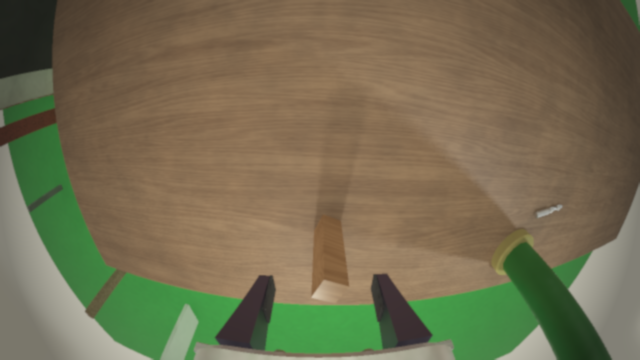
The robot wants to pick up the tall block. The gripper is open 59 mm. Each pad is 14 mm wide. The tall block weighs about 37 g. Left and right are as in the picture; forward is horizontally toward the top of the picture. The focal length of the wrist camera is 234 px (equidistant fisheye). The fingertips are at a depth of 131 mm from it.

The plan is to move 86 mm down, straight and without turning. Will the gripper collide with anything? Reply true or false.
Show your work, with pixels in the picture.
Path of the gripper's tip: (323, 283) to (322, 209)
Height above the table: 135 mm to 49 mm
Nothing is in the way.
Answer: false

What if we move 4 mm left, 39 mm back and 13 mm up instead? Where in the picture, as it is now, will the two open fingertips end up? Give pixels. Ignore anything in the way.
(273, 330) and (359, 330)

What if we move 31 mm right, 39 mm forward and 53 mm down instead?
(324, 187) and (405, 185)

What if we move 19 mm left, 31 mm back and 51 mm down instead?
(266, 260) and (334, 261)

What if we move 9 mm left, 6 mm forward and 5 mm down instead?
(260, 269) and (356, 269)
